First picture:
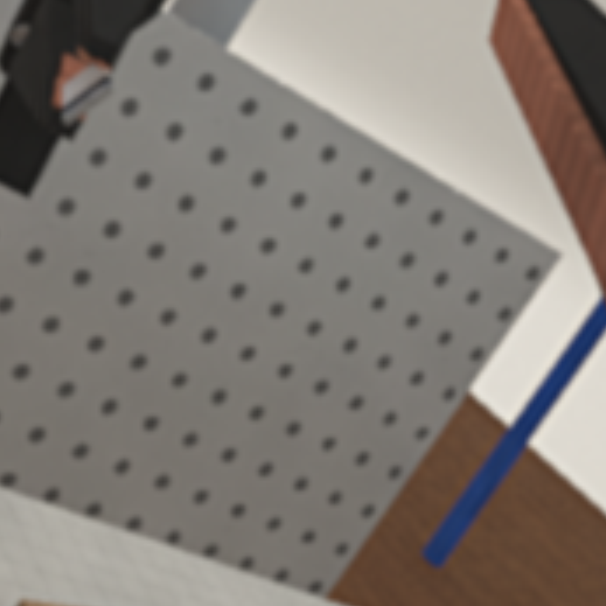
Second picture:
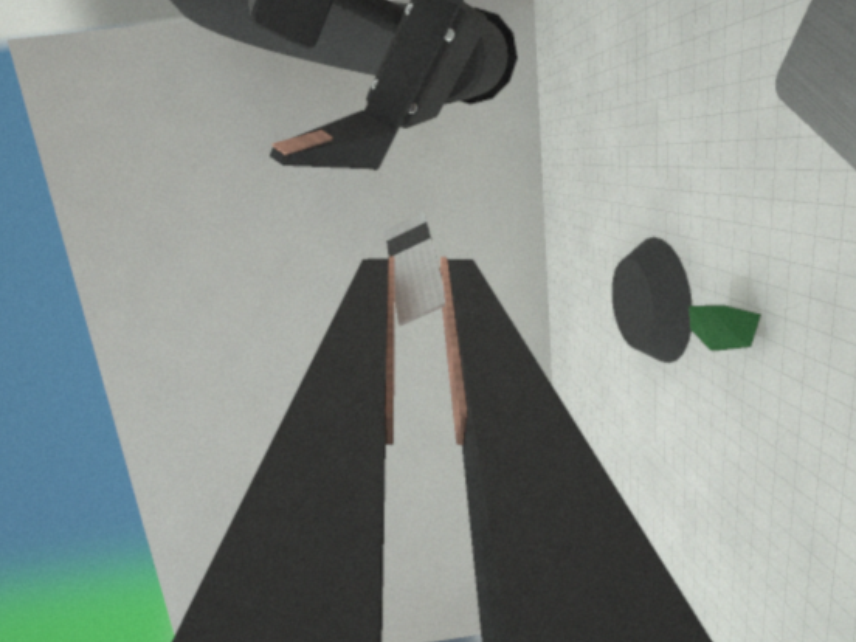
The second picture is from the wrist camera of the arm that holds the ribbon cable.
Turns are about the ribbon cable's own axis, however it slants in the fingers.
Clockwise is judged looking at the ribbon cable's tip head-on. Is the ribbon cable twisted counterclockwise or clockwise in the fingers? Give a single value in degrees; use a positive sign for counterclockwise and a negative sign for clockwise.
-26
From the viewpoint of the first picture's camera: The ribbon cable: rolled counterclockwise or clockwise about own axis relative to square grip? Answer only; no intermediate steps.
Clockwise
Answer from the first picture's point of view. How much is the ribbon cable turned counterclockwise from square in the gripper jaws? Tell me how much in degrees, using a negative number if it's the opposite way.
-26
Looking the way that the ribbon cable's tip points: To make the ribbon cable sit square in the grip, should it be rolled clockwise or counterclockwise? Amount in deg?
26° clockwise
